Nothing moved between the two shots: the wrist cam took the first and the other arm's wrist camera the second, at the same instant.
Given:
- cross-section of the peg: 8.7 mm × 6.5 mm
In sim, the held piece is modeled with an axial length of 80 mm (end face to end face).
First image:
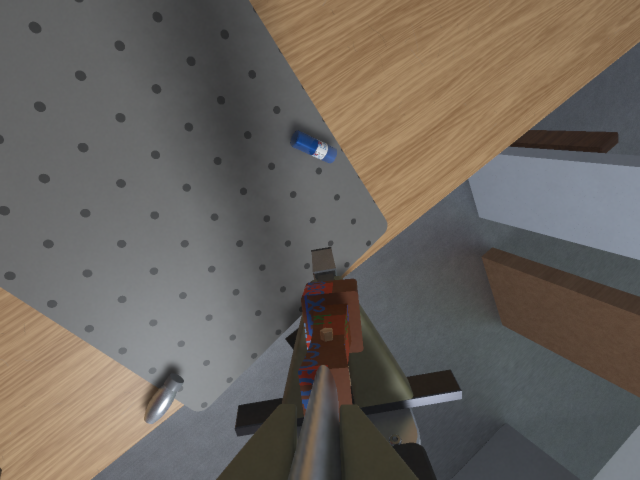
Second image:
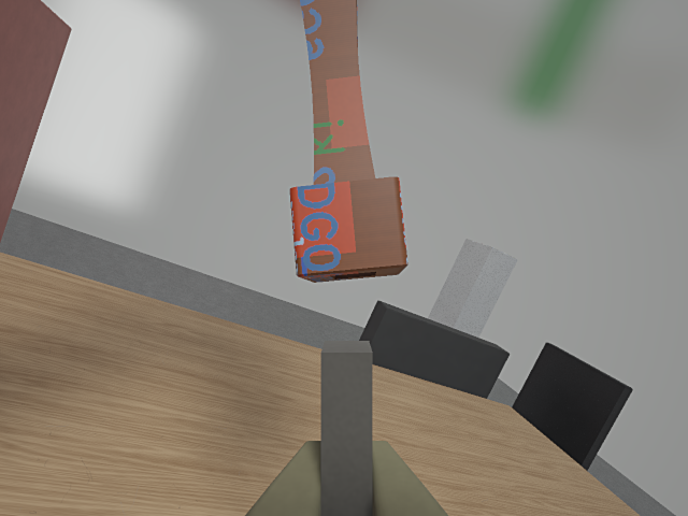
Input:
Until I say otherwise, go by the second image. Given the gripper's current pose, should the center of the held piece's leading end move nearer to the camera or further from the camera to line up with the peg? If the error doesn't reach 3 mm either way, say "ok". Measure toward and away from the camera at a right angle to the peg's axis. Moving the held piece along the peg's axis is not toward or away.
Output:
Nearer
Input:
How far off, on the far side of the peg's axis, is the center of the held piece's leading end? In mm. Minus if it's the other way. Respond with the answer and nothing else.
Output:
9
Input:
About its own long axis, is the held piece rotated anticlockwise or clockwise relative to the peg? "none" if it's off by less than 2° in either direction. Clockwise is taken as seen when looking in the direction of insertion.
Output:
Clockwise
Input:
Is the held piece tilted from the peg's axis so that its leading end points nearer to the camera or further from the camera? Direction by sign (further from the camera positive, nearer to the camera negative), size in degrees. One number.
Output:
-5
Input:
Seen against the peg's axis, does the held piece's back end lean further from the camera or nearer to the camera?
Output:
Further
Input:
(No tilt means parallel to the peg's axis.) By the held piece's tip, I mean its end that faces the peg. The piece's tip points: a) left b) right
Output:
b
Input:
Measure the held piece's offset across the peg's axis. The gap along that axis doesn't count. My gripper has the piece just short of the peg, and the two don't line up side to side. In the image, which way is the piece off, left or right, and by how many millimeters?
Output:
Right, 1 mm
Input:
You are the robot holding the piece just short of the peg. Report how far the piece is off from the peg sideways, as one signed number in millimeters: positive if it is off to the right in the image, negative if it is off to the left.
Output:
+1 mm
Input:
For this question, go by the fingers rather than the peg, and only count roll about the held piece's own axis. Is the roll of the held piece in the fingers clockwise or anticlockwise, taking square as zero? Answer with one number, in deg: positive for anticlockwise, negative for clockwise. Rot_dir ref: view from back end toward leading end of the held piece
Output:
7
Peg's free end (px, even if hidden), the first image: (332, 320)
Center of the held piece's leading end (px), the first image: (333, 308)
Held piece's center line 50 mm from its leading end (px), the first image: (325, 404)
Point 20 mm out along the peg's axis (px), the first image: (337, 351)
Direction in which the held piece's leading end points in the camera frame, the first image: [0.06, -0.21, 0.98]
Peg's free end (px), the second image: (346, 346)
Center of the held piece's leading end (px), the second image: (354, 275)
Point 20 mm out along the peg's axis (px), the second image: (346, 200)
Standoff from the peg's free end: 10 mm
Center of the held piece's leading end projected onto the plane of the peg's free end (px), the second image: (354, 335)
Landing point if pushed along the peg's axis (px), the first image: (331, 296)
